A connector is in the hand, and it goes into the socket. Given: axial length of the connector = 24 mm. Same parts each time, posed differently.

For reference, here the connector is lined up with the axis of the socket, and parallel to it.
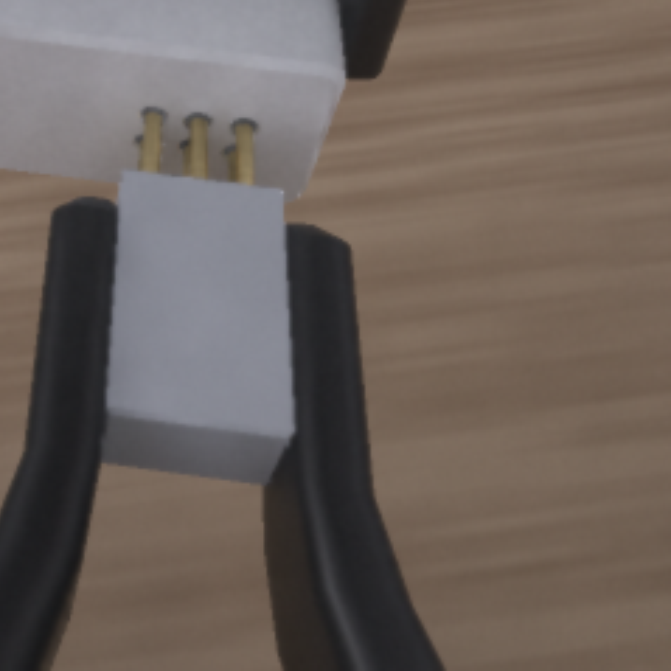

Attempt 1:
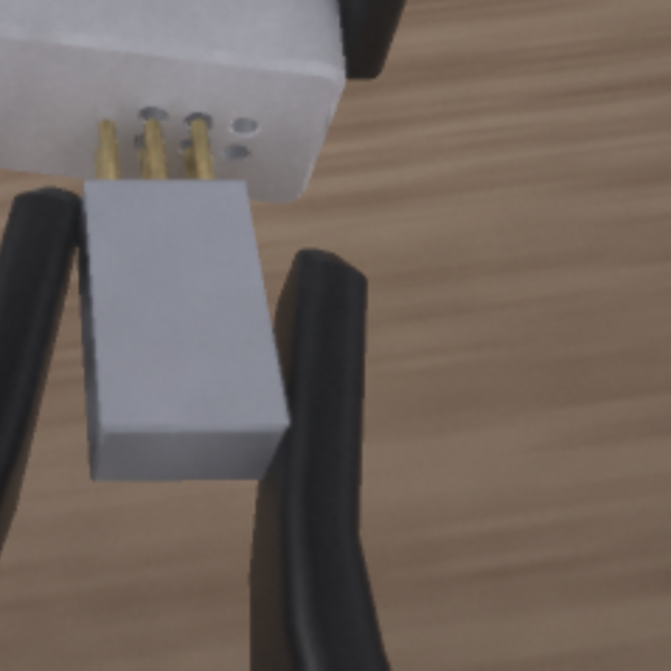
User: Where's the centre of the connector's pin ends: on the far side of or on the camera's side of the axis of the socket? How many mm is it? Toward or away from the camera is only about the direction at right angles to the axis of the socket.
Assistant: camera's side, 0.6 mm
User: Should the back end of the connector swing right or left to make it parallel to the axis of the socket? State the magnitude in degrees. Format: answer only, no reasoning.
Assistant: left, 8°
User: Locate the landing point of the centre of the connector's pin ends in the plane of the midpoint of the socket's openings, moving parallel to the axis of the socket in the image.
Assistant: (150,128)
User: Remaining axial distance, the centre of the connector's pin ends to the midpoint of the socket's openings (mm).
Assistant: 1.0 mm

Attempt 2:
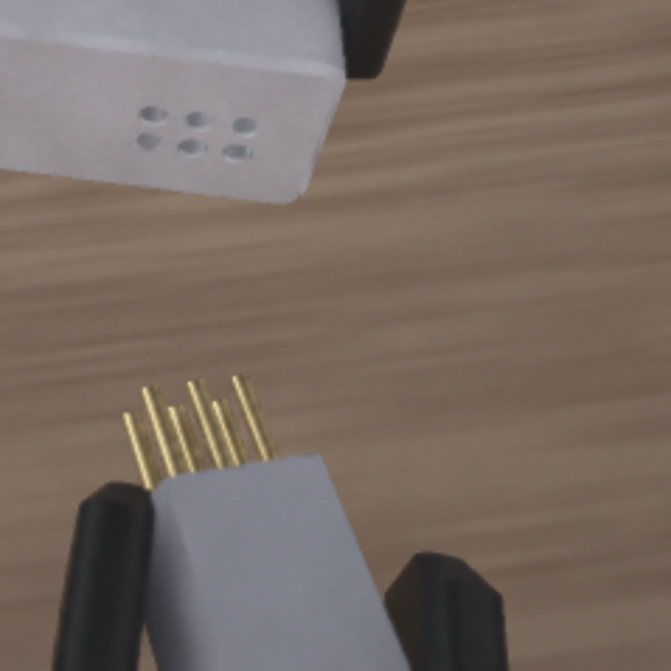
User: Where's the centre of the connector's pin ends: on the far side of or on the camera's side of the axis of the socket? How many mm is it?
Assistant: far side, 3.9 mm
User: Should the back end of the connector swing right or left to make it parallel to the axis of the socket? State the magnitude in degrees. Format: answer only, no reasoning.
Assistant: left, 21°
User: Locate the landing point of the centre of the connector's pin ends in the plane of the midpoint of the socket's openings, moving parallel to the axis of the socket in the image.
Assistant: (189,164)
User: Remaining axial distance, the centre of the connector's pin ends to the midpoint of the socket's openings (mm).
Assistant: 18.7 mm

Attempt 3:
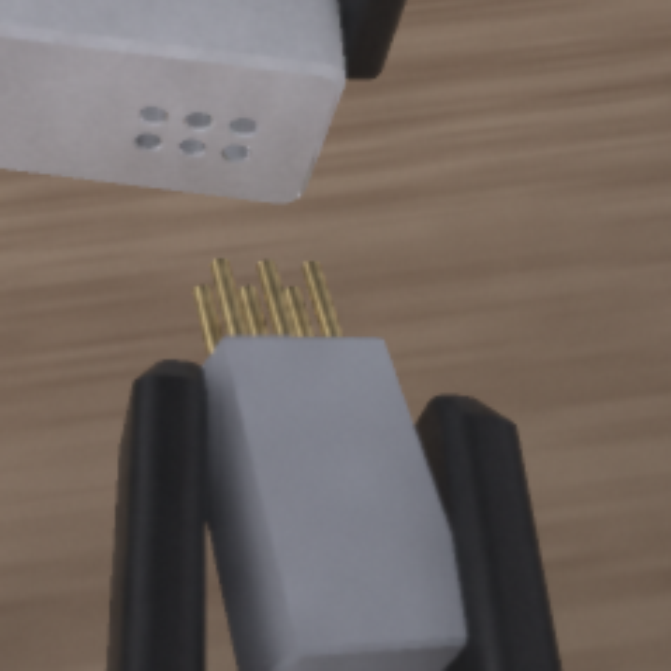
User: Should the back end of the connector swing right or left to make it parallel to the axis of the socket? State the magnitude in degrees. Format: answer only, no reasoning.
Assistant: left, 13°
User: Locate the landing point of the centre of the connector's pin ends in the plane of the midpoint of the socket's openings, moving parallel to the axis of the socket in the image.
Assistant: (252,140)
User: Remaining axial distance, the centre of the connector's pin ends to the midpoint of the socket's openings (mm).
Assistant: 11.5 mm

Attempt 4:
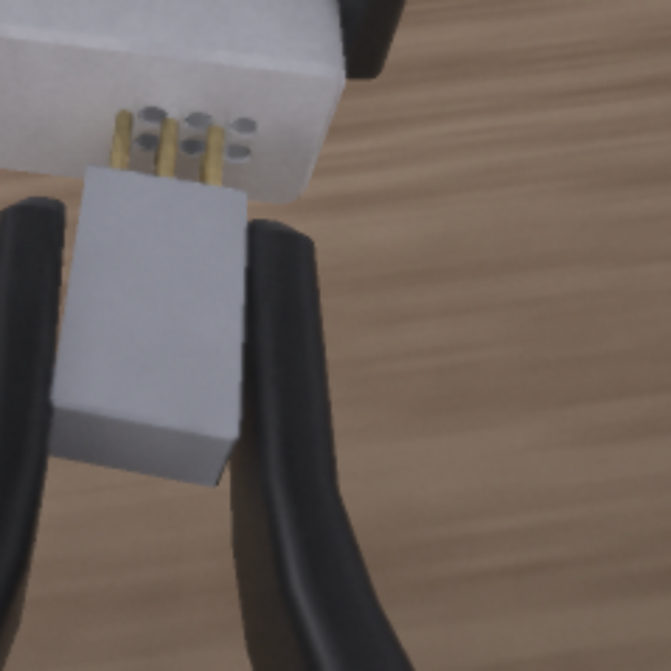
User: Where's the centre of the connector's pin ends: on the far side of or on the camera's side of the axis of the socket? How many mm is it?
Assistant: camera's side, 0.5 mm
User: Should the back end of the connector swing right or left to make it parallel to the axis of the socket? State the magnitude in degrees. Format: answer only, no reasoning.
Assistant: right, 3°
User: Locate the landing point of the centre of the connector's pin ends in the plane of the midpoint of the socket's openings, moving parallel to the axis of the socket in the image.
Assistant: (167,130)
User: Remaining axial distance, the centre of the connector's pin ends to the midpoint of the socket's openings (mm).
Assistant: 0.6 mm

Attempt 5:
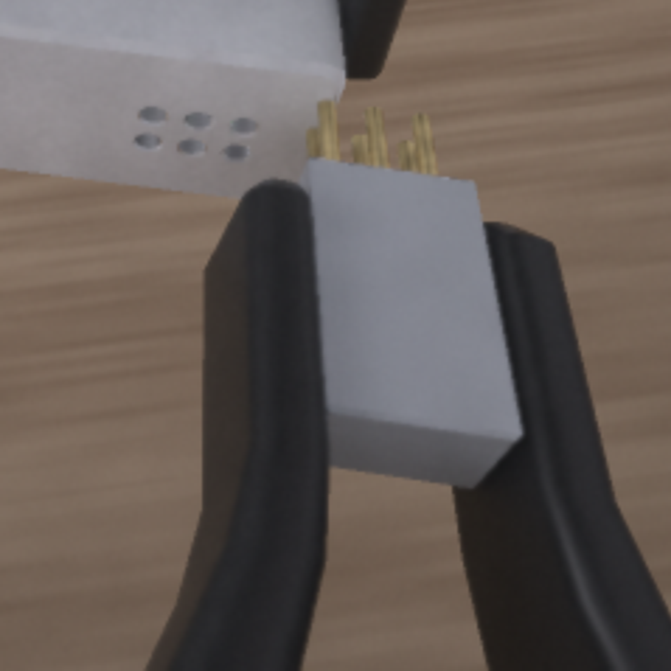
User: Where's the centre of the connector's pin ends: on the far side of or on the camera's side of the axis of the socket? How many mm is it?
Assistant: camera's side, 1.3 mm
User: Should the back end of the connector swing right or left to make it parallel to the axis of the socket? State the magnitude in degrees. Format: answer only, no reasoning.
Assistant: 0°
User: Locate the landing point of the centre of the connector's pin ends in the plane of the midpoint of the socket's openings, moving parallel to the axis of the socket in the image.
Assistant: (366,124)
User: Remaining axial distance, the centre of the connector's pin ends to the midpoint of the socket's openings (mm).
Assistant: 0.2 mm

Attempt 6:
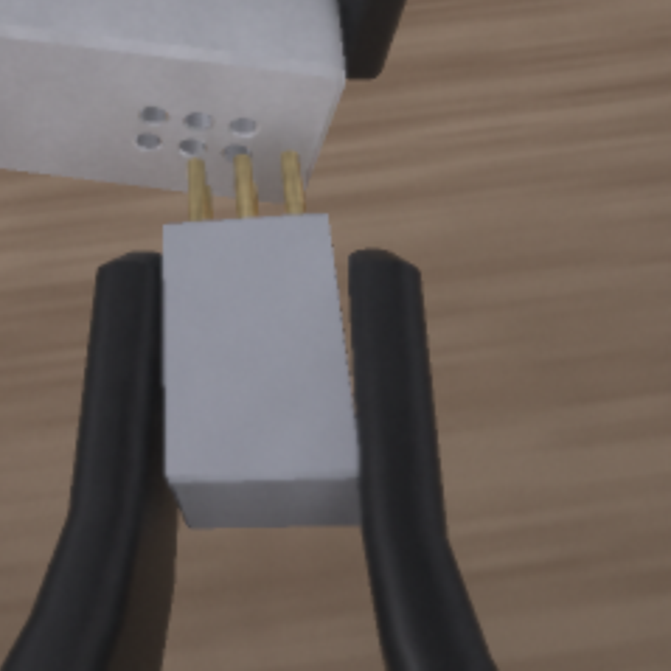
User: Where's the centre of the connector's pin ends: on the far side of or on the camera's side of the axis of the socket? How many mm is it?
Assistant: far side, 0.9 mm
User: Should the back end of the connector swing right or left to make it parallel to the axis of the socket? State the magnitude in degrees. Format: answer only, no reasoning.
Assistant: left, 3°
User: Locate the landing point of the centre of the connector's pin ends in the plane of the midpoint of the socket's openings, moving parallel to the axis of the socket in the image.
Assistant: (244,143)
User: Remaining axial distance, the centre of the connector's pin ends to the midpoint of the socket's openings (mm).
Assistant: 2.6 mm

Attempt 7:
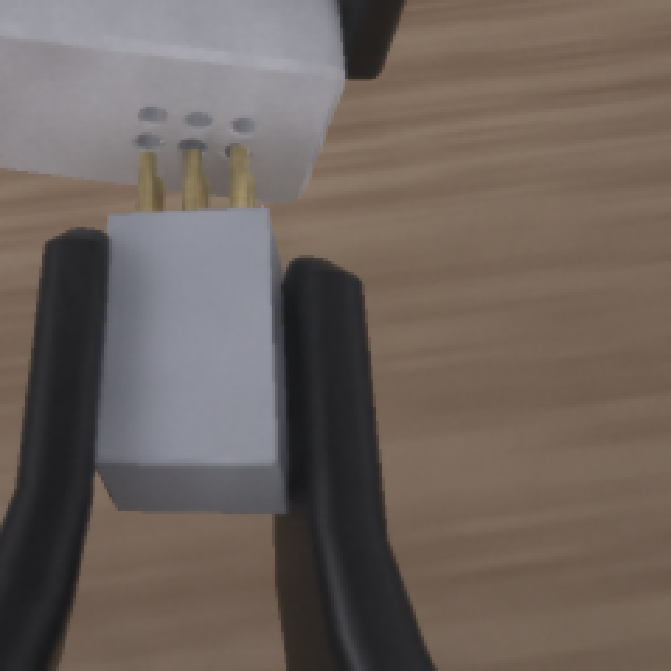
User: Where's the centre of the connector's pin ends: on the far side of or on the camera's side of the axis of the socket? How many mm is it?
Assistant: far side, 1.4 mm
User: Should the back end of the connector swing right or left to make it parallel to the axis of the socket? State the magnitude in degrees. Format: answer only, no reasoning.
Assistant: 0°
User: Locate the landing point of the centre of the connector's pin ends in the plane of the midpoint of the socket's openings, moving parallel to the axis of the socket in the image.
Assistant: (197,146)
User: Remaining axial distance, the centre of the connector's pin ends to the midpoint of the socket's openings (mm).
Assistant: 1.9 mm
